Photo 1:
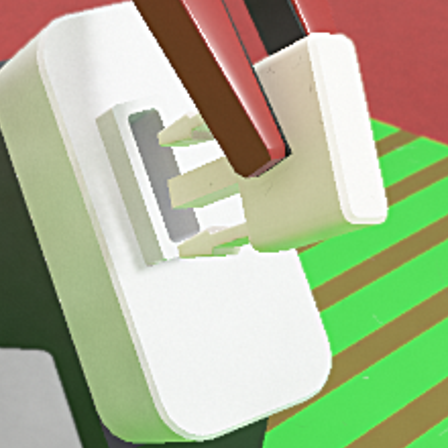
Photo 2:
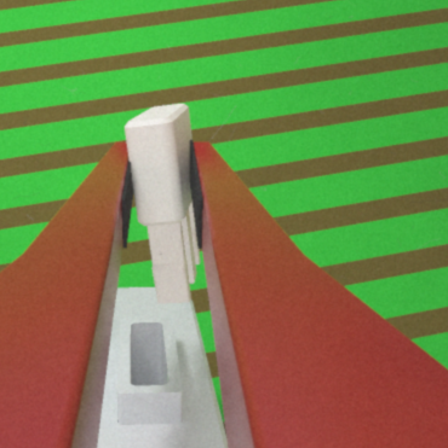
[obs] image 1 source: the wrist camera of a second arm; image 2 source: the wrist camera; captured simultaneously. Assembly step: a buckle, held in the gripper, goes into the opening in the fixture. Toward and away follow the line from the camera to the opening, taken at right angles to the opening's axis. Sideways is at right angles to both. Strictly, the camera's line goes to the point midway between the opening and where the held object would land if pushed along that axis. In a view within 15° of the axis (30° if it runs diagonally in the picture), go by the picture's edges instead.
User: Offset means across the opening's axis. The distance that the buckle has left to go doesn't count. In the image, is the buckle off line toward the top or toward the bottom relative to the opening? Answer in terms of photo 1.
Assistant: Toward the bottom
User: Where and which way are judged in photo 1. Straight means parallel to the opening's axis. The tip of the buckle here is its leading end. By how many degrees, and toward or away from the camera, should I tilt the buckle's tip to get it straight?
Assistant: 7 degrees, away from the camera.
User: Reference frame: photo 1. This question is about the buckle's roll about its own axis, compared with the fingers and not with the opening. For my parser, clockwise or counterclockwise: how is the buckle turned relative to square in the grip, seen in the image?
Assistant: clockwise
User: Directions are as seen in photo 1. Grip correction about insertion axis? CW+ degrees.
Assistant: -9°
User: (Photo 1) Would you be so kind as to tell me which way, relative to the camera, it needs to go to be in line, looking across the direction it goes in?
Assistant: Away from the camera
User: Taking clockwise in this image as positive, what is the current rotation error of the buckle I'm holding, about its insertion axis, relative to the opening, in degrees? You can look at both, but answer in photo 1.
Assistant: +12°
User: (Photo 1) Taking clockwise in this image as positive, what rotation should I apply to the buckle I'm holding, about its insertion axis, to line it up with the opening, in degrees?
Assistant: -12°
